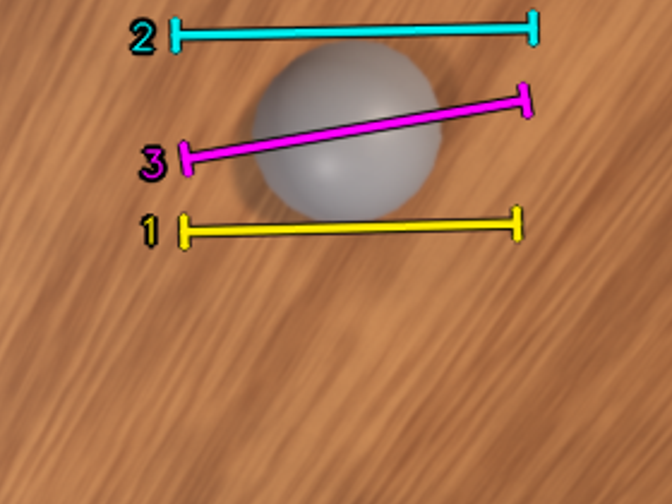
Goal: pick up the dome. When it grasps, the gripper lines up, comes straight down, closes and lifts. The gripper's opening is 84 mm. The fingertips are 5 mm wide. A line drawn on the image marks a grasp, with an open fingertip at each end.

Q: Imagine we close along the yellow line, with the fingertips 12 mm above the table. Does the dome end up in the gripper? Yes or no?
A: No
